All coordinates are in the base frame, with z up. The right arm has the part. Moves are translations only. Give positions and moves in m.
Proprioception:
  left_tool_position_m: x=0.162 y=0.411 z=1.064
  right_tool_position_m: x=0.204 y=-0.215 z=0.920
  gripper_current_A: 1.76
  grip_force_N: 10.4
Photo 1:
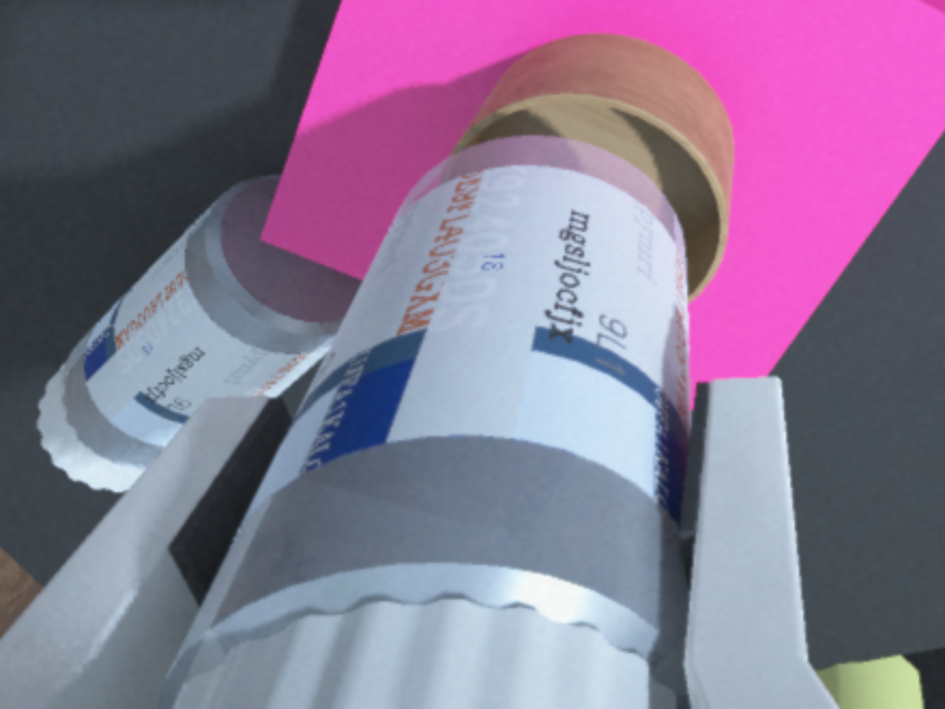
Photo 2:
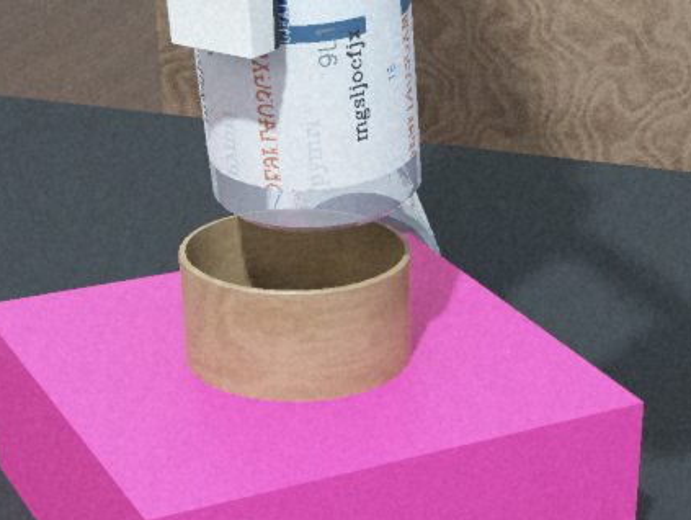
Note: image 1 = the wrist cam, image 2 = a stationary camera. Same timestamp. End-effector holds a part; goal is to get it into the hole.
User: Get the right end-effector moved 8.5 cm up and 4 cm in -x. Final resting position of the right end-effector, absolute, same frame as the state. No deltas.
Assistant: x=0.164 y=-0.215 z=1.005
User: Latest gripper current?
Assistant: 1.76 A
